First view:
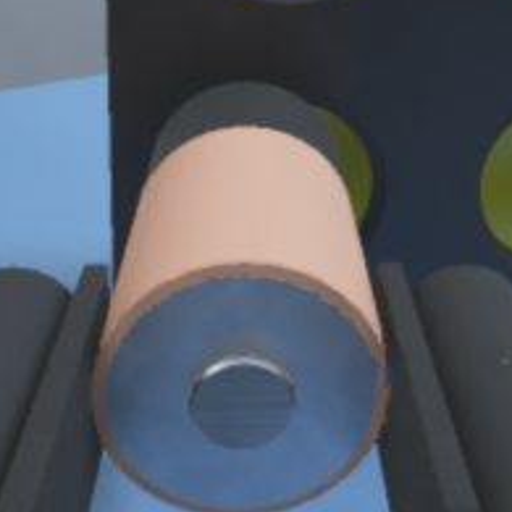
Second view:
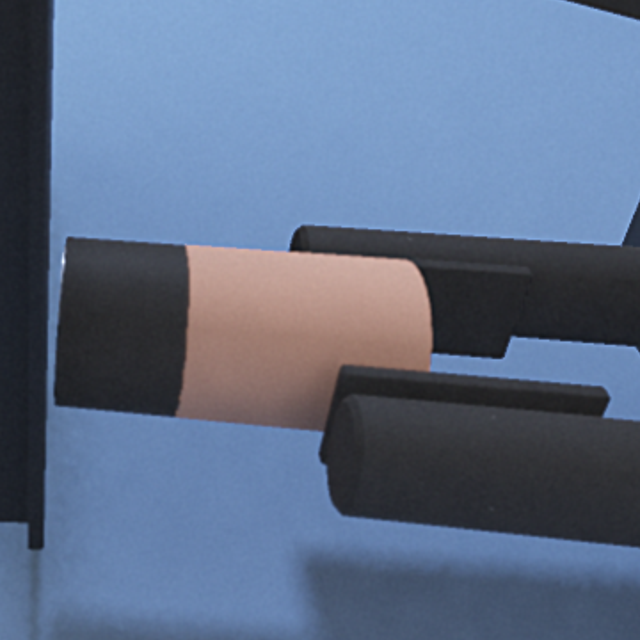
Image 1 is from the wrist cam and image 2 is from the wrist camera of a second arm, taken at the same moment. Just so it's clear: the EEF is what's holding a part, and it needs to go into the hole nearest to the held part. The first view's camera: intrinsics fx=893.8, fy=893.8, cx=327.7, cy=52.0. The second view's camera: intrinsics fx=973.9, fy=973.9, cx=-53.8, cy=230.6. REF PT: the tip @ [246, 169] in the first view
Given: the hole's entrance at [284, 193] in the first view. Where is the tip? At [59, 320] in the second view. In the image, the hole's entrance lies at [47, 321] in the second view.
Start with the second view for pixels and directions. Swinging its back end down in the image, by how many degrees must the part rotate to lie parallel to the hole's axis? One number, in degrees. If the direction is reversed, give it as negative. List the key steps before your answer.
Tip at [59, 320]
50 mm back along its center line: [402, 349]
If it were straight, that would be at [397, 327]
The difference has a component of 21.0 px down in the image
At about 6.81 px/mm, that's 21.0 / 6.81 = 3.1 mm
Its back end leans asin(3.1 / 50) = 4° that way, so its tip points up in the image
=> -4
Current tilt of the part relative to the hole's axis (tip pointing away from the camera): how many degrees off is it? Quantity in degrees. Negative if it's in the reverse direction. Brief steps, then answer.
Tip at [59, 320]
50 mm back along its center line: [402, 349]
If it were straight, that would be at [397, 327]
The difference has a component of 4.9 px toward the camera
At about 2.48 px/mm, that's 4.9 / 2.48 = 2.0 mm
Its back end leans asin(2.0 / 50) = 2° that way, so its tip points away from the camera
=> +2
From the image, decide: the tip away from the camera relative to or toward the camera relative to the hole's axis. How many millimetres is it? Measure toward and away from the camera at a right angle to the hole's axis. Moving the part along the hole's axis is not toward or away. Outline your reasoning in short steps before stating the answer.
The second view: tip at [59, 320], hole at [47, 321]
The first view: tip at [246, 169], hole at [284, 193]
Let g be the gap along the axis, d the offset away from the second view's camera, and s the offset downward in the second view
s ≈ -0.3 mm
In the second view it looks 1.9 mm out along the axis: 1.0 g - 0.01 d = 1.9
In the first view it looks -4.6 mm out along the axis: 0.4 g + 0.71 d + 0.57 s = -4.6
Solving: g = 1.8 mm, d = -7.3 mm
=> 7.3 mm toward
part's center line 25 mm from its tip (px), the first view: [244, 256]
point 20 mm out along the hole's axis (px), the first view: [301, 257]
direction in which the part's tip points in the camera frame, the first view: [-0.08, -0.27, 0.96]
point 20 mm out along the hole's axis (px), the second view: [173, 324]
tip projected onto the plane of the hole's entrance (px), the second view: [47, 320]
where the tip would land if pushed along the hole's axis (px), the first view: [245, 164]
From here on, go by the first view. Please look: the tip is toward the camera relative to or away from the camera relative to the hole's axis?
toward
